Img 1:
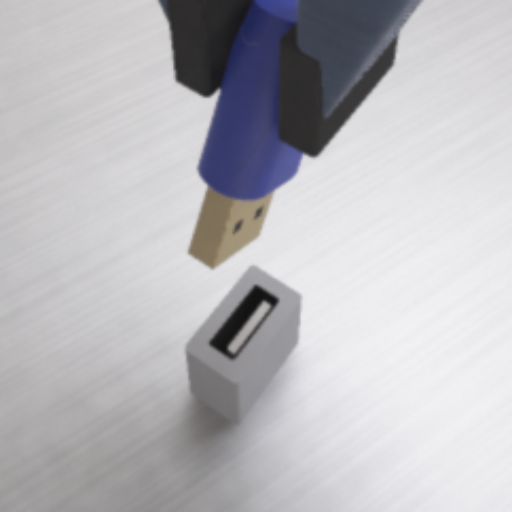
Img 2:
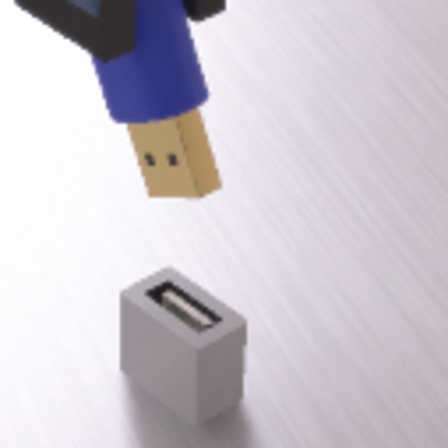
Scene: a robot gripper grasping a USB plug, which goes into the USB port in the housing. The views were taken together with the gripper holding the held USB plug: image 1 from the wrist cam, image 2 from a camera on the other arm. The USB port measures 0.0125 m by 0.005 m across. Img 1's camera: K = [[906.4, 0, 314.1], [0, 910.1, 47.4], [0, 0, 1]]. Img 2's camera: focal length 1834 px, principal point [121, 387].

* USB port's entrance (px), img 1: [244, 321]
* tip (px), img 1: [224, 245]
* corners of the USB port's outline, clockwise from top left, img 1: [255, 283], [281, 299], [233, 362], [207, 343]
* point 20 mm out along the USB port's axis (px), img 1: [243, 252]
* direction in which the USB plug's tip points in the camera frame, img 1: [-0.30, 0.89, 0.36]
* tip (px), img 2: [185, 192]
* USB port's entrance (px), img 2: [183, 306]
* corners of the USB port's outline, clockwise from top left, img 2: [142, 292], [168, 279], [224, 319], [199, 333]
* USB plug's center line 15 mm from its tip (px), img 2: [153, 90]
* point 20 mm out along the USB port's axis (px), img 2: [187, 194]
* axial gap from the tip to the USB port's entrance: 22.2 mm
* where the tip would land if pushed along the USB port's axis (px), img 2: [181, 317]
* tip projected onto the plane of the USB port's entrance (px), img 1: [227, 323]

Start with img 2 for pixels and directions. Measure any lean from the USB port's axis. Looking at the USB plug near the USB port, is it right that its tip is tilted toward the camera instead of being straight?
Yes

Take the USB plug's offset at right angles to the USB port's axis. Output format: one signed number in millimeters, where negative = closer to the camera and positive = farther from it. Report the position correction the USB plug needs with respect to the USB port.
2.7

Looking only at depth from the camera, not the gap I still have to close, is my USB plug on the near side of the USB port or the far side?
It's on the near side.

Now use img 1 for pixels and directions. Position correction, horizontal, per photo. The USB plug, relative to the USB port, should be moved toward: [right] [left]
Right
